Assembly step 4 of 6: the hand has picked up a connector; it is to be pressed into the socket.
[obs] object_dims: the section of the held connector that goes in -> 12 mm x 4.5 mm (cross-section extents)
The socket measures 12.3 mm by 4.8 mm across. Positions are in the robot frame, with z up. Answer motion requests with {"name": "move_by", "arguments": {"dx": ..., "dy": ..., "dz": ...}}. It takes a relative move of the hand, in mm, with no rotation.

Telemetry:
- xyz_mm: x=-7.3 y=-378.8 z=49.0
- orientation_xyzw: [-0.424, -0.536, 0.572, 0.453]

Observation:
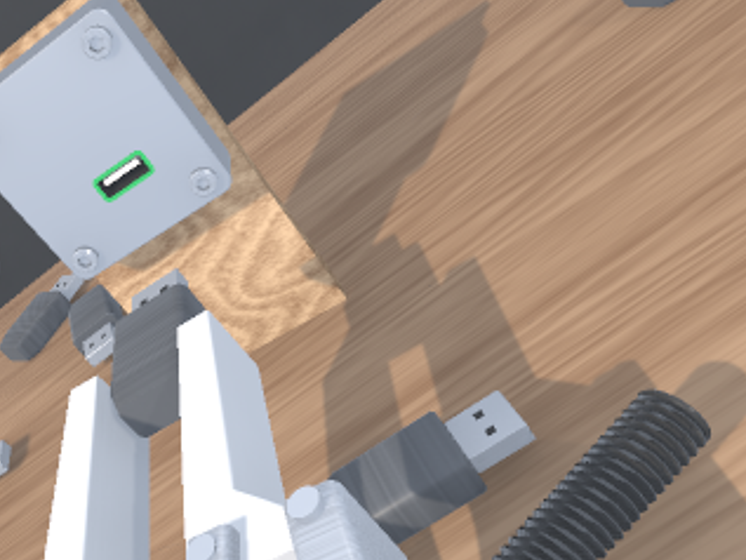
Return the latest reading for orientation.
[-0.424, -0.536, 0.572, 0.453]
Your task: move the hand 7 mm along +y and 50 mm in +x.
{"name": "move_by", "arguments": {"dx": 50.0, "dy": 7.0, "dz": 0.0}}
